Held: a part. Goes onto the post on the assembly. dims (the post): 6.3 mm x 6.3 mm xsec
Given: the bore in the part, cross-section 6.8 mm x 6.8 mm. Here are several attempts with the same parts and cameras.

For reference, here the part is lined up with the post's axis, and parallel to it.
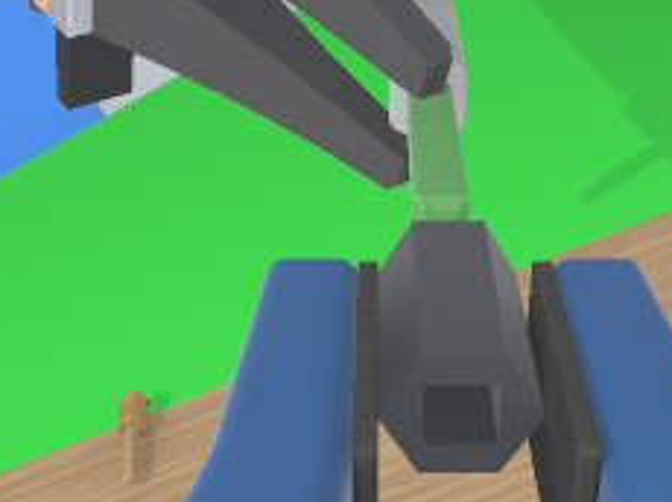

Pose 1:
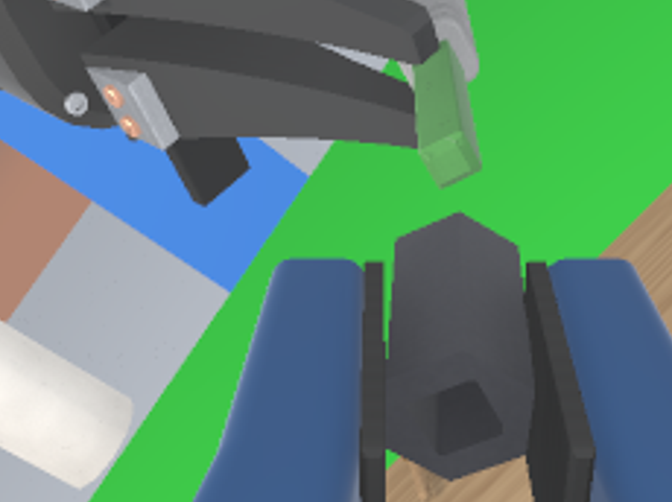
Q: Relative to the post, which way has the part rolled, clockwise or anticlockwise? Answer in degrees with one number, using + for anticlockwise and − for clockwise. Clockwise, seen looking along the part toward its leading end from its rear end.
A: -1
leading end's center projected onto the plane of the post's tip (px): [442, 171]
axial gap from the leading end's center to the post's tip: 24 mm
